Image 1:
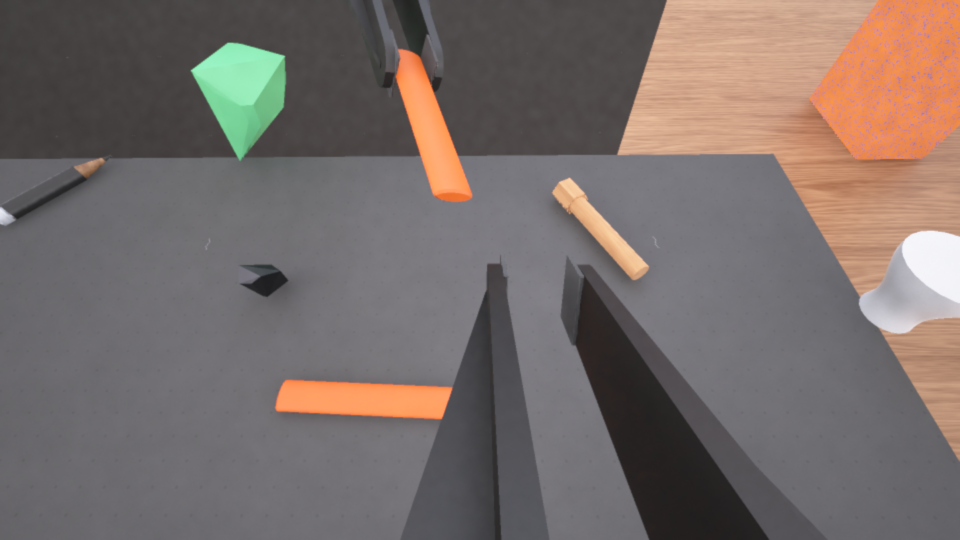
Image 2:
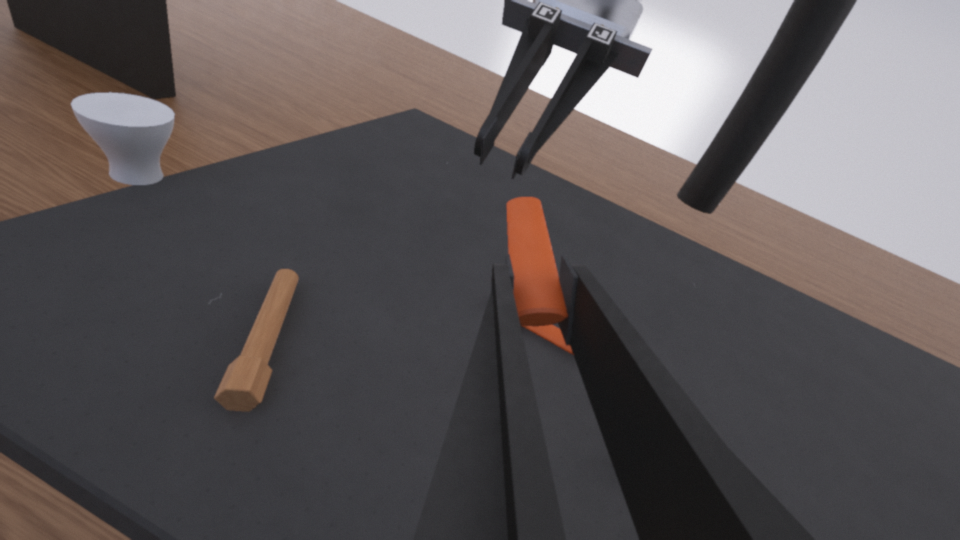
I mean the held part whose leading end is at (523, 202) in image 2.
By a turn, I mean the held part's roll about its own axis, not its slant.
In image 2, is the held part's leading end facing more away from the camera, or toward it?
Away
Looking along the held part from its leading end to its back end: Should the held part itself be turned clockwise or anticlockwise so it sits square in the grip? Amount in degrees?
6° anticlockwise
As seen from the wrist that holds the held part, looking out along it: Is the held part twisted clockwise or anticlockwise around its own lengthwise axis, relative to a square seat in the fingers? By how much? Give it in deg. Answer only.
6° anticlockwise
